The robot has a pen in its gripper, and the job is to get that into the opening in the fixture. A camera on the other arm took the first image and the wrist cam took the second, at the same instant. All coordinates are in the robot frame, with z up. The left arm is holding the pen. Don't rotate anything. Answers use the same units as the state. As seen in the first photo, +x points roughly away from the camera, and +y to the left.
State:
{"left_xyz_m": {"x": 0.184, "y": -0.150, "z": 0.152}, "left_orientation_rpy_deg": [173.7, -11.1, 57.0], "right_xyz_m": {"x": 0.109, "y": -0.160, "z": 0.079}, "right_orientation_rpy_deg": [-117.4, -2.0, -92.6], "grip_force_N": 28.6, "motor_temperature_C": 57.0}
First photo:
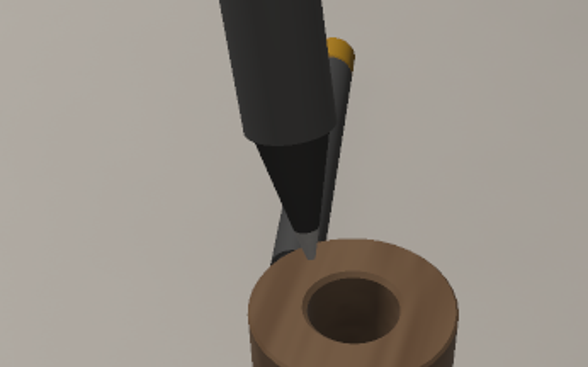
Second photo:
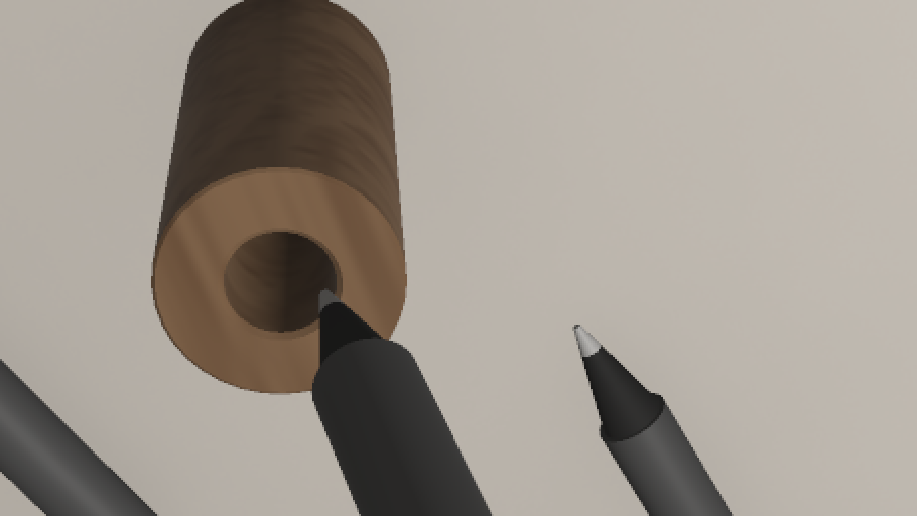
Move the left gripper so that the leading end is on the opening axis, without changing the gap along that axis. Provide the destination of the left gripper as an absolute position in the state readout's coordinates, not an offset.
{"x": 0.183, "y": -0.155, "z": 0.152}
